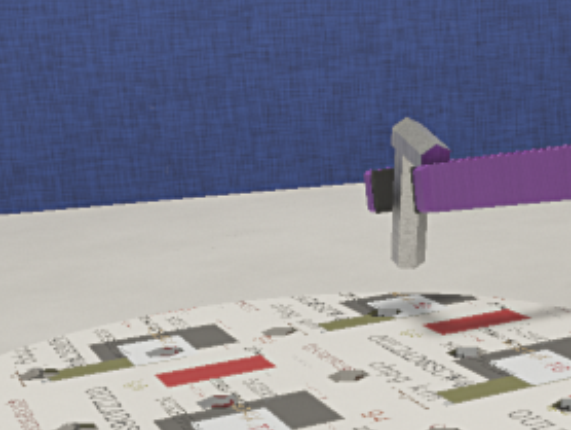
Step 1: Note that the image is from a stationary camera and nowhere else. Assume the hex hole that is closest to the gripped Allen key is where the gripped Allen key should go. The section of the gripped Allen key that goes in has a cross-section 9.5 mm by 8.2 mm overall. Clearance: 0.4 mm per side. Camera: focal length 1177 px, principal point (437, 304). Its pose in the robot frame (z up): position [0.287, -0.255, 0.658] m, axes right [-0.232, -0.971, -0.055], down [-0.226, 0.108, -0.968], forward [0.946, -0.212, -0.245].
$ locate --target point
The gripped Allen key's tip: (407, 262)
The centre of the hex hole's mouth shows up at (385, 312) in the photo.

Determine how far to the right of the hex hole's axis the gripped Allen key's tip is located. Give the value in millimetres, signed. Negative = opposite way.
7.1
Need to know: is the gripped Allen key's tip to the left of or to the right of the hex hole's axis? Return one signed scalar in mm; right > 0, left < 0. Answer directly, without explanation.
7.1
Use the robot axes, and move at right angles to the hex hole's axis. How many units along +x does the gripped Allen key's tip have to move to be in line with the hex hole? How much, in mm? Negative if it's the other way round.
-2.1
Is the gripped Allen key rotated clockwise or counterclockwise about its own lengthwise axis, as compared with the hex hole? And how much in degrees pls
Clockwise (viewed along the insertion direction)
Can't tell exactly from this view: probably between 26° clockwise and 3° counterclockwise. A closer look or another angle would help.
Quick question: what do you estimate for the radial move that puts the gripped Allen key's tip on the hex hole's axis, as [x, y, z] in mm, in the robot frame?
[-2.1, 7.6, 0.0]
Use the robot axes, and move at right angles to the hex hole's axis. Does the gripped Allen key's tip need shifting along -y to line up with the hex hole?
no
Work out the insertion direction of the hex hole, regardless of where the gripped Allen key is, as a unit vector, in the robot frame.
[0.00, 0.00, -1.00]
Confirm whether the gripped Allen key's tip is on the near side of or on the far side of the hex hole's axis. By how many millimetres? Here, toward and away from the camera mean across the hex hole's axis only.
Can't tell exactly from this view: somewhere between 5.0 mm to the near side and 5.0 mm to the far side. A closer look or another angle would help.
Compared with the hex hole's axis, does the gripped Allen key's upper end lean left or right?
right
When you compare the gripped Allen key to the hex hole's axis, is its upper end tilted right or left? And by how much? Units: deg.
5° right
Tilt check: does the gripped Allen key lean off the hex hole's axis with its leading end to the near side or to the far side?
far side
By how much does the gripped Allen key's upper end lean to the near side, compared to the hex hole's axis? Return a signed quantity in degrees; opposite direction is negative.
18
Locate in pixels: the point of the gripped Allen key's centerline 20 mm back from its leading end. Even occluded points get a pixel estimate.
(410, 197)
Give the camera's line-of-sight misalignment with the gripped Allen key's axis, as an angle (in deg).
60
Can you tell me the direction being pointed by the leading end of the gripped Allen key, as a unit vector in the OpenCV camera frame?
[-0.06, 0.85, 0.53]
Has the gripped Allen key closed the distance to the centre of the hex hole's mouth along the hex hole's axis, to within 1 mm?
no
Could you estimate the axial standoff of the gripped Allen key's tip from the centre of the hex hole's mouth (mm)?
13.1
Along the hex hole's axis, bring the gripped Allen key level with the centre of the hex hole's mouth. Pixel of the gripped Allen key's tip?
(410, 308)
